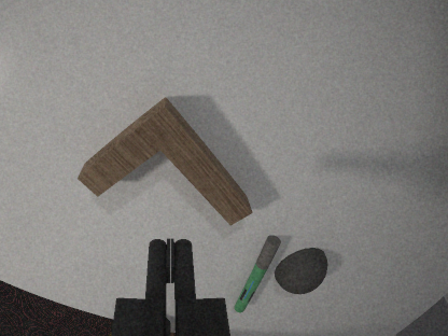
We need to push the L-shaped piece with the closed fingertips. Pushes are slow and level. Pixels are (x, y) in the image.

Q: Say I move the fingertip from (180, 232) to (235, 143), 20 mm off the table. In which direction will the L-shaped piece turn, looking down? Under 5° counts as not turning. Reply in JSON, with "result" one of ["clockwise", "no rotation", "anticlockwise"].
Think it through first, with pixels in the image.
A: In the image, it goes mostly up.
The center of mass is at (171, 163). Projected to the push's height, it's at (171, 168).
The push's line passes right of the center of mass.
Pushing up, right of the center of mass, turns it counterclockwise.
Answer: {"result": "anticlockwise"}
